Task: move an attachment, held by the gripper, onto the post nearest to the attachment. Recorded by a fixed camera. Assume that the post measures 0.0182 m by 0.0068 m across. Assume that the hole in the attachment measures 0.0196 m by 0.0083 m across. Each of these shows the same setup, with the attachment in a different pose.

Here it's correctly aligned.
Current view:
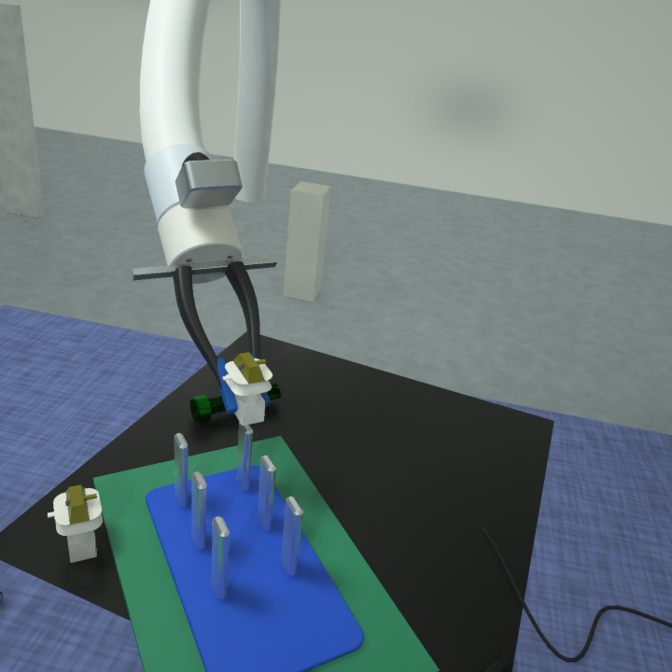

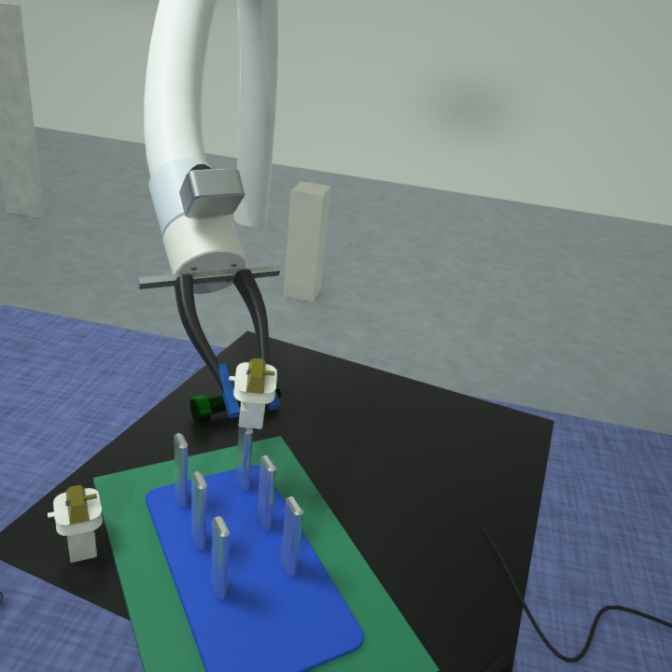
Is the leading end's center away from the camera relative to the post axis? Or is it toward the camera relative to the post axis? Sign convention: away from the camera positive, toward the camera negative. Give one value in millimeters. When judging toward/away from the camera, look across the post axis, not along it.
0.8
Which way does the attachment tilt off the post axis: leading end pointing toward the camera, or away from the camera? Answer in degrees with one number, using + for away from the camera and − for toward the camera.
9
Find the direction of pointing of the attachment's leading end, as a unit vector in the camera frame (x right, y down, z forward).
[-0.17, 0.79, 0.59]

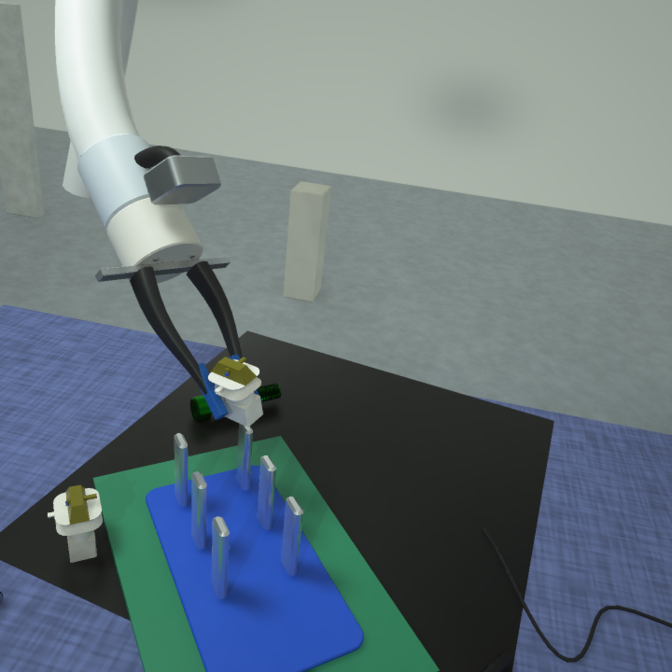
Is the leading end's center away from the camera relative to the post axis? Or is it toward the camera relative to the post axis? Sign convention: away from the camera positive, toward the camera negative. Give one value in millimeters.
-3.5
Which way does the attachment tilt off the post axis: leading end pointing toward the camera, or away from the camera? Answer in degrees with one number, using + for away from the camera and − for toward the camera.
4
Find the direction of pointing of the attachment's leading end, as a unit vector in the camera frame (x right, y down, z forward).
[0.07, 0.83, 0.55]
